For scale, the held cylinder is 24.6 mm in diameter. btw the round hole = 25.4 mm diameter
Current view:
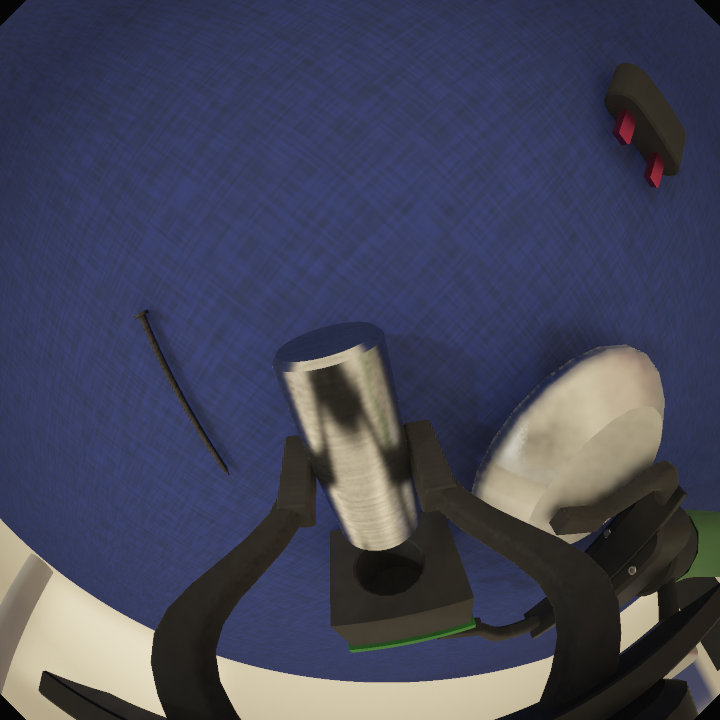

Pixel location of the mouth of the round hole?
(388, 564)

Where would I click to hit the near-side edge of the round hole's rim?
(398, 592)

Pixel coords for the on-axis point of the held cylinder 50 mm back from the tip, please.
(337, 380)

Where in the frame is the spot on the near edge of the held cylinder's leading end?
(390, 546)

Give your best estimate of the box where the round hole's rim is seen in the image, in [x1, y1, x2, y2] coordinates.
[355, 537, 423, 594]

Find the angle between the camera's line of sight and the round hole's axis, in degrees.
30.3°

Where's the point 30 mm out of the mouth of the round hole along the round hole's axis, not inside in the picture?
(371, 518)

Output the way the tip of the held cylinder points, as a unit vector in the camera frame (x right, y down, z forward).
[0.23, 0.90, 0.36]

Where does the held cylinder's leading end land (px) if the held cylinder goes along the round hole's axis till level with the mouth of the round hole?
(394, 560)
